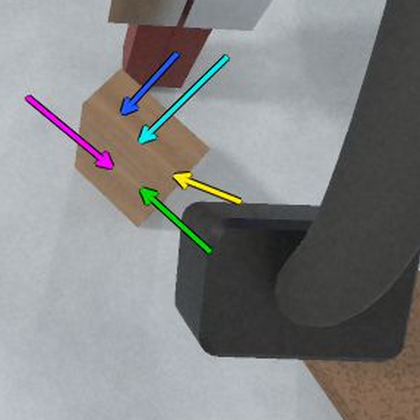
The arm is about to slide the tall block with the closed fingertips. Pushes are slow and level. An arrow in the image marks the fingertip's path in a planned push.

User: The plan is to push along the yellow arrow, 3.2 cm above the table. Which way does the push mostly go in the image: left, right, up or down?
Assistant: left

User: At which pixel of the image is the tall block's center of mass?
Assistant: [130, 159]

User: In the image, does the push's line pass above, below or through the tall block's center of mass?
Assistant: Through it

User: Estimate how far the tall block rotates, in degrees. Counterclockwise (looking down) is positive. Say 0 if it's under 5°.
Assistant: 0
